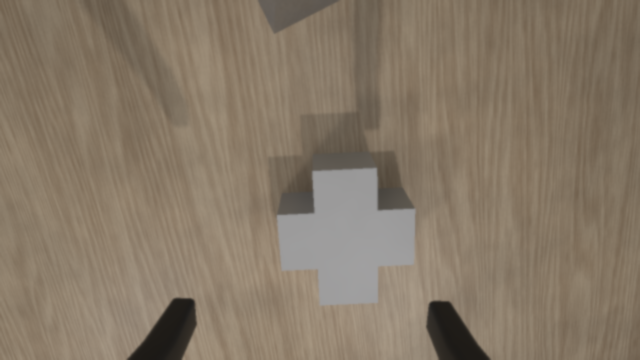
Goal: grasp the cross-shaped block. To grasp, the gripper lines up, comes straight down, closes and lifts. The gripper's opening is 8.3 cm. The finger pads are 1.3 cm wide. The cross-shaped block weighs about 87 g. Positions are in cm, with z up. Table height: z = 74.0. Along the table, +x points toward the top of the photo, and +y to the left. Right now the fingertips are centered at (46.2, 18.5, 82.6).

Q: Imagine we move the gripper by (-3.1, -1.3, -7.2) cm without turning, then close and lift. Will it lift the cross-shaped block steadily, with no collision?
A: Yes

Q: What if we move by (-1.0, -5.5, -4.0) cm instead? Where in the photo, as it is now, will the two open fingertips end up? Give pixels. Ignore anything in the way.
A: (342, 278) and (524, 280)
